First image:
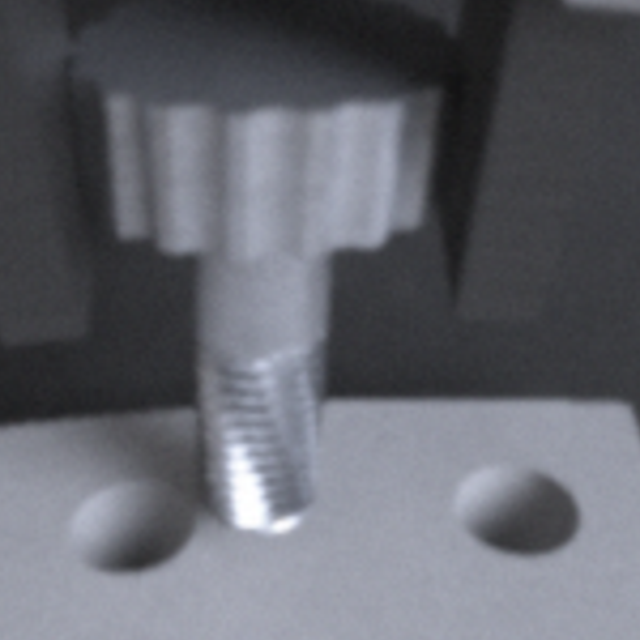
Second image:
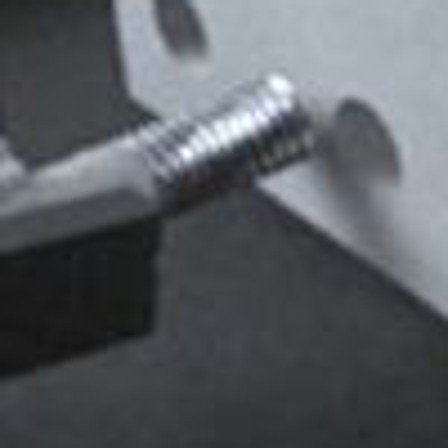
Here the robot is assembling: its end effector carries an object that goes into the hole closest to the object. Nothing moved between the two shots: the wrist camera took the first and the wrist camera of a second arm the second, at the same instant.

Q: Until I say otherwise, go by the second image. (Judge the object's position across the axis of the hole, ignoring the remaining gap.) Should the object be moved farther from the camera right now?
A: No
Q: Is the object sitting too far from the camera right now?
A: Yes
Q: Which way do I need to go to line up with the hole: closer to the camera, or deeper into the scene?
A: Closer to the camera.
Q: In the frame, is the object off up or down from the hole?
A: up
